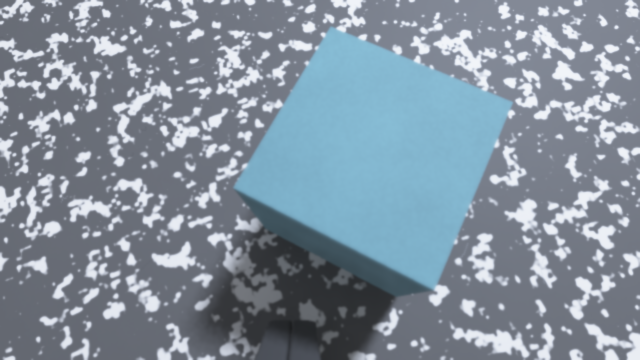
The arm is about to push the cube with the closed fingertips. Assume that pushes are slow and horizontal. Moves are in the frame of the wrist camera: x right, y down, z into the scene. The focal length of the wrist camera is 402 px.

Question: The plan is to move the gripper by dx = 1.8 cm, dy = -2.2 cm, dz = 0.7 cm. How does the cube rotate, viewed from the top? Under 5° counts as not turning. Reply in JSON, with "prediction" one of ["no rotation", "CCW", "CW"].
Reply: {"prediction": "CCW"}

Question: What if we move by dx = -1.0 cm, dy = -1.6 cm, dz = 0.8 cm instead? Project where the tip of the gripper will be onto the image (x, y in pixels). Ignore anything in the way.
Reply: (260, 264)

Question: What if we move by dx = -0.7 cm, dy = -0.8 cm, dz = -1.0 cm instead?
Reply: (261, 308)
